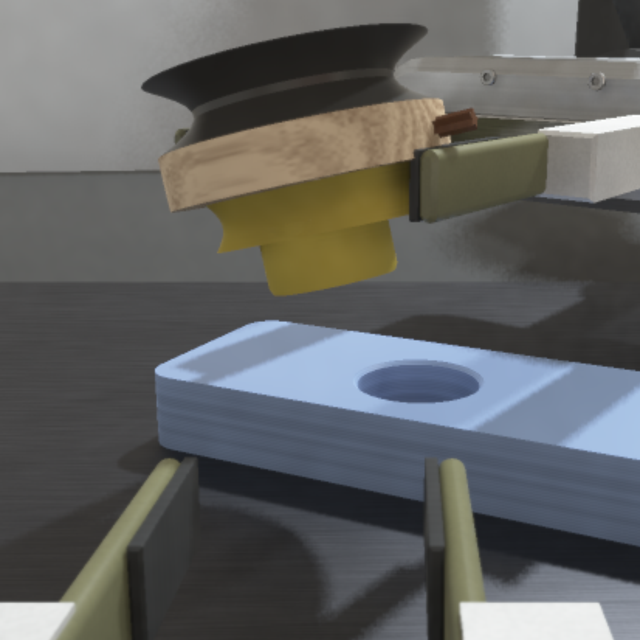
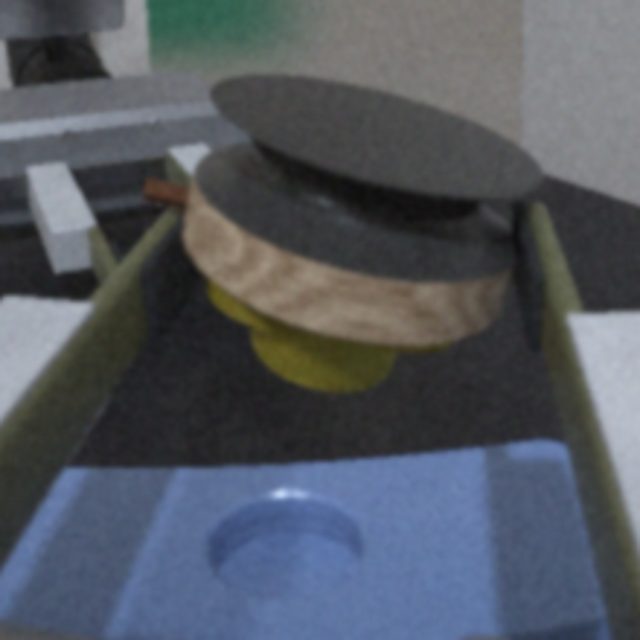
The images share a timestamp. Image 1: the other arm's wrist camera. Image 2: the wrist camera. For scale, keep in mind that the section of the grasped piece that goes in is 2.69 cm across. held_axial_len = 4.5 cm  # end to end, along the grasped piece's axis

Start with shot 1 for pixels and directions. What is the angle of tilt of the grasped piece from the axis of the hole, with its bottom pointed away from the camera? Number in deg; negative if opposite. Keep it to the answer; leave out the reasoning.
-9
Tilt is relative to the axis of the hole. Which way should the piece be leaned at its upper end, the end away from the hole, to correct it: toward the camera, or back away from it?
Toward the camera
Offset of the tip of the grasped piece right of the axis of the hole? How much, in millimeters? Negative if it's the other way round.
-18
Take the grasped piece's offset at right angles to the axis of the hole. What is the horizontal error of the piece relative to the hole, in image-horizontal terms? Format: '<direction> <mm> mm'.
left 18 mm
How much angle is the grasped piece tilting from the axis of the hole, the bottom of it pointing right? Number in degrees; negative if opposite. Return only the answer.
12
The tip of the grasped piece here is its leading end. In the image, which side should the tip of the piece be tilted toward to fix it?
Left
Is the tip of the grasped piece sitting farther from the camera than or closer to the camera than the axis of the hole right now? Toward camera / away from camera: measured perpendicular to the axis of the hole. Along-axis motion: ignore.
closer
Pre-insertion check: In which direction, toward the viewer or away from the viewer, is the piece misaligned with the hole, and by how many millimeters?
Toward the viewer, 16 mm
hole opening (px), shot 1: (418, 380)
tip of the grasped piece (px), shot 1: (334, 281)
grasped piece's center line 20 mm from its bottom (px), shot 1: (313, 185)
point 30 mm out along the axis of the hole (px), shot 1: (420, 251)
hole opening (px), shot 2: (284, 541)
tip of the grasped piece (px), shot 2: (321, 352)
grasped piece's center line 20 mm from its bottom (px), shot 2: (344, 259)
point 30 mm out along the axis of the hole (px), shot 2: (268, 406)
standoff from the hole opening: 27 mm
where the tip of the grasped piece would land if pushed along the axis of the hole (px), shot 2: (329, 465)
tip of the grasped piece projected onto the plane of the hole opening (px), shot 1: (335, 404)
